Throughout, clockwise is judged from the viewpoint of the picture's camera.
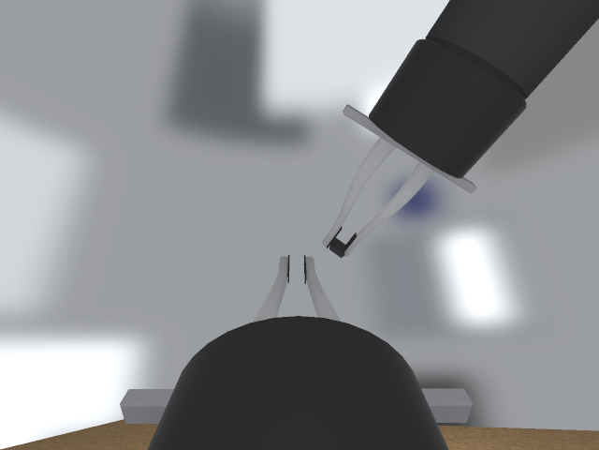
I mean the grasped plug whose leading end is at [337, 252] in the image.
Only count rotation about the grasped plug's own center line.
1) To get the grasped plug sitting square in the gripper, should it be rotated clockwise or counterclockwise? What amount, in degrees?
Counterclockwise, 8°
